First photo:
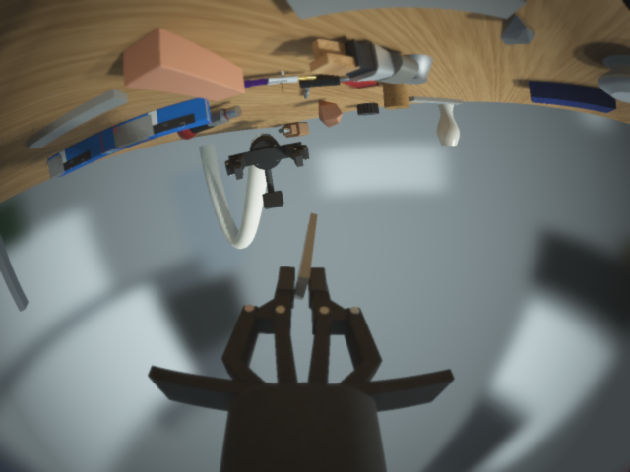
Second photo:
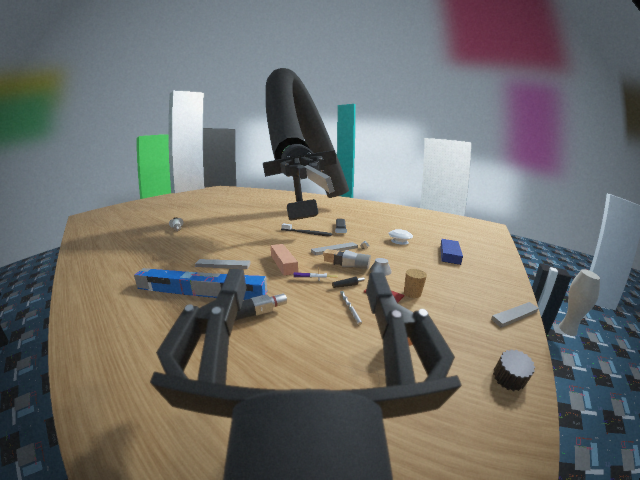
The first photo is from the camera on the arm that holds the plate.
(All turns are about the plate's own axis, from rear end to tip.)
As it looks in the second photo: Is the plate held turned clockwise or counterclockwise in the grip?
Counterclockwise
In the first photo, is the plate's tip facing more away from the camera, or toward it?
Away
